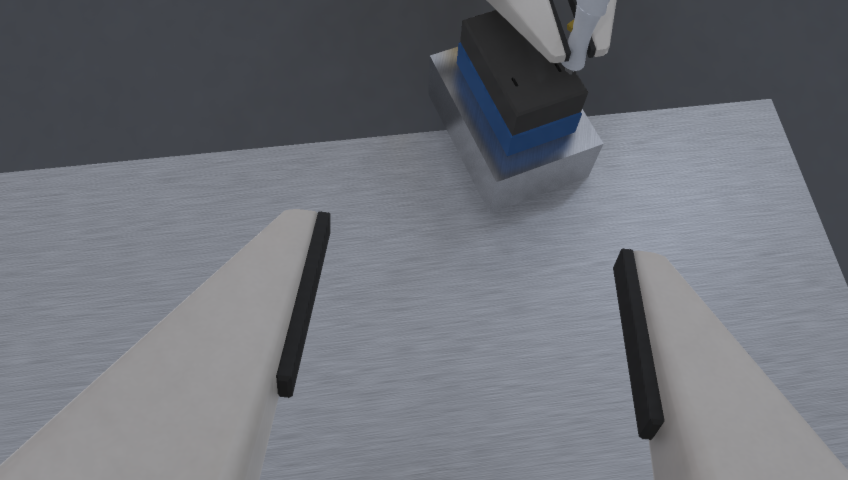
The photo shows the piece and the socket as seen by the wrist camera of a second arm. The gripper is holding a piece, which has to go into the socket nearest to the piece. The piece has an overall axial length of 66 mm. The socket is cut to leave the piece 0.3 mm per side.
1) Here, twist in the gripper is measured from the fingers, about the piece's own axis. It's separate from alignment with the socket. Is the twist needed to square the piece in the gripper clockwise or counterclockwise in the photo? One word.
clockwise

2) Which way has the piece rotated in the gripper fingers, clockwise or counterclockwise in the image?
Counterclockwise

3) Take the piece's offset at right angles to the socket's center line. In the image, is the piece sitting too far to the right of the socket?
Yes

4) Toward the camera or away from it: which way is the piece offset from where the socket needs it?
Toward

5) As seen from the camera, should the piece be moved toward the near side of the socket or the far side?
far

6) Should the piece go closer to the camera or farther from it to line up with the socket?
Farther
